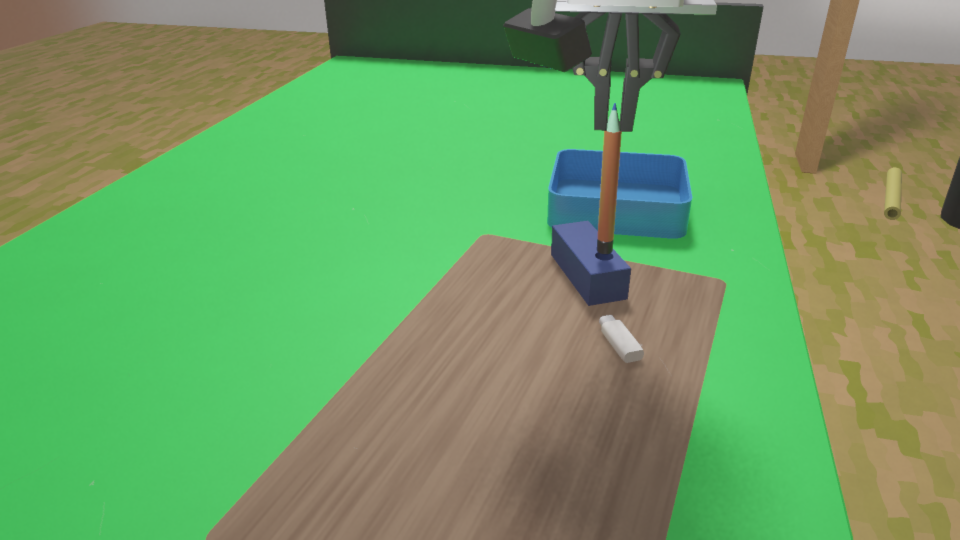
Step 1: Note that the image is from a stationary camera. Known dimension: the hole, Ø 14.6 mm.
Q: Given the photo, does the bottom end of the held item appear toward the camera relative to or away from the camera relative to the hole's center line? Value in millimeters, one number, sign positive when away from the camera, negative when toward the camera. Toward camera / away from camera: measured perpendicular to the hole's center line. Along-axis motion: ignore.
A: -7.0

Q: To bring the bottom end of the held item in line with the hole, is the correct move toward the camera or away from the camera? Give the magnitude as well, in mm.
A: away, 7.0 mm

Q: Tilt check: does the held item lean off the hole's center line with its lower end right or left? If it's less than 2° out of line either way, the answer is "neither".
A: neither
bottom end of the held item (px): (604, 251)
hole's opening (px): (604, 255)
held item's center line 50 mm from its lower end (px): (608, 192)
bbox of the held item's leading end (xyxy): [597, 248, 611, 254]
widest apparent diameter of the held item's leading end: 14 px
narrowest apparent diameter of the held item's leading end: 6 px
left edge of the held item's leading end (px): (597, 250)
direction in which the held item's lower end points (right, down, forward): [0.03, 0.87, 0.50]
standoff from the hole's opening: 7.9 mm
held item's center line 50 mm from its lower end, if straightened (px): (609, 192)
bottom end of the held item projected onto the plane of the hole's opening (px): (603, 260)
